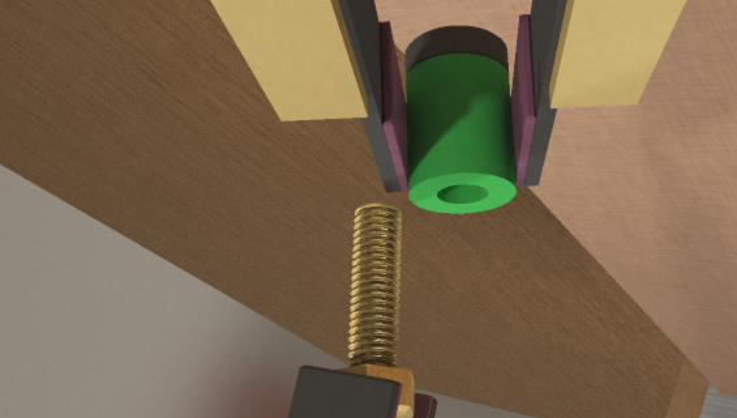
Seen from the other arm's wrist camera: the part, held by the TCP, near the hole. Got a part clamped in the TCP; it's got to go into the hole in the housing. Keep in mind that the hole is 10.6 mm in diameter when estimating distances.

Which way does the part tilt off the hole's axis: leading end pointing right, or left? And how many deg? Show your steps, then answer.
Leading end at (378, 212)
30 mm back along its center line: (373, 352)
If it were straight, that would be at (381, 355)
The difference has a component of 7.0 px left
At about 5.1 px/mm, that's 7.0 / 5.1 = 1.4 mm
Its rear end leans asin(1.4 / 30) = 3° that way, so its leading end points right
Final answer: 3° right
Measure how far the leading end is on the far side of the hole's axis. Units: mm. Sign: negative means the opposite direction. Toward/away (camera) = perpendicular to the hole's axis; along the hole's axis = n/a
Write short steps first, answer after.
Leading end at (378, 212), hole at (462, 194)
Gap along the axis ≈ 2.0 mm
Pushed straight in, it lands at (378, 203)
Its miss has a component of 7.0 px farther from the camera
Scale that way ≈ 1.8 px/mm
Offset = 7.0 / 1.8 = 3.9 mm
Final answer: 3.9
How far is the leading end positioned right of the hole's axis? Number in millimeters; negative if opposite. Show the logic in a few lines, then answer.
Leading end at (378, 212), hole at (462, 194)
Gap along the axis ≈ 2.0 mm
Pushed straight in, it lands at (378, 203)
Its miss has a component of 84.5 px left
Scale that way ≈ 4.87 px/mm
Offset = 84.5 / 4.87 = 17.4 mm
Final answer: -17.4
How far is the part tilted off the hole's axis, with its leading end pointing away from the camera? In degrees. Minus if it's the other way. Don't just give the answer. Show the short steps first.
If it were straight, the part would be seen about 69° from end-on
It's seen about 64° from end-on
Its rear end leans 69 - 64 = 5° closer to the camera, so its leading end points farther from the camera
Final answer: 5
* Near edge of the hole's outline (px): (463, 184)
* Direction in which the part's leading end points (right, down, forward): [0.00, -0.94, 0.33]
